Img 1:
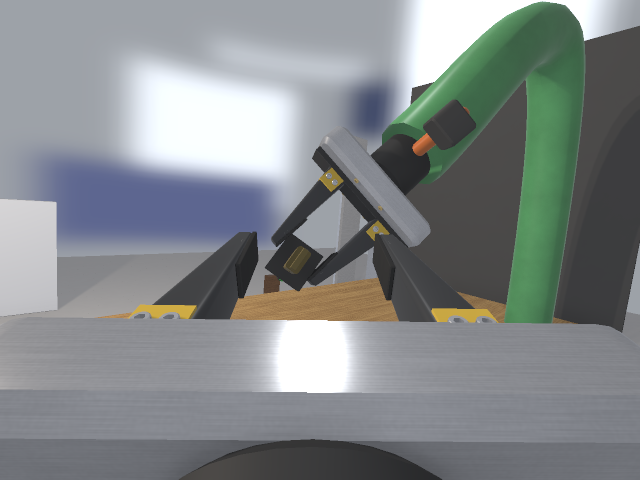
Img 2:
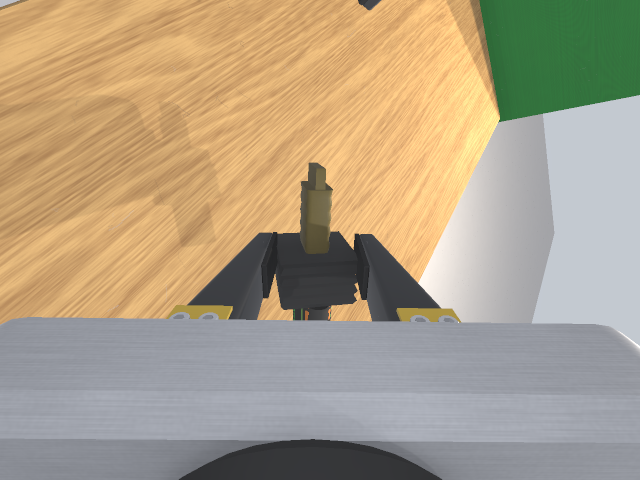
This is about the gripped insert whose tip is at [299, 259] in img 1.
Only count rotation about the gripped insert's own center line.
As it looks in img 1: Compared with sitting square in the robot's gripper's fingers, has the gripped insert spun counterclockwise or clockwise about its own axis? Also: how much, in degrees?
counterclockwise, 12 degrees
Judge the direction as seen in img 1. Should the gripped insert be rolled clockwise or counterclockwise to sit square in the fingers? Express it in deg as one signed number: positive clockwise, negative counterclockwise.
12
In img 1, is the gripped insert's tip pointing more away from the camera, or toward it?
toward
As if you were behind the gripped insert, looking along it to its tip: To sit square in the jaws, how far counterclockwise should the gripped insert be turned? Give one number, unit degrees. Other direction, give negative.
12
